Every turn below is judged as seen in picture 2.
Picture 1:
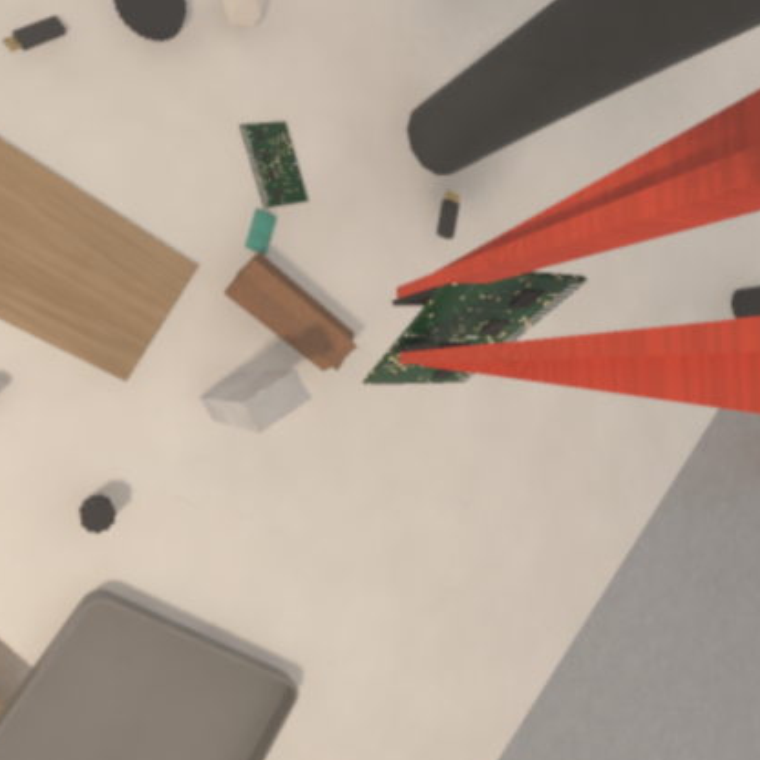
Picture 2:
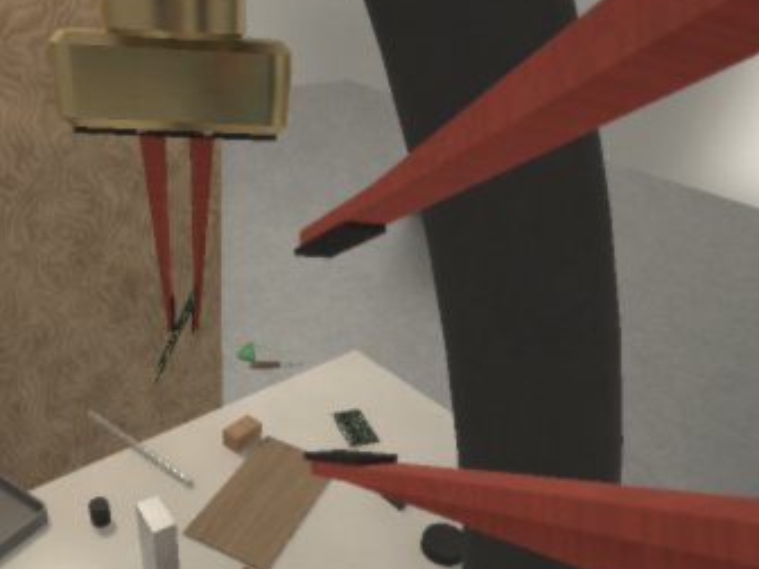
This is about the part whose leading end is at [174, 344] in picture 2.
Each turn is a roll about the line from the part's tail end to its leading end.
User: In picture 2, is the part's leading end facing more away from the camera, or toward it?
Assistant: toward

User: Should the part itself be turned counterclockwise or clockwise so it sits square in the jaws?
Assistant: counterclockwise
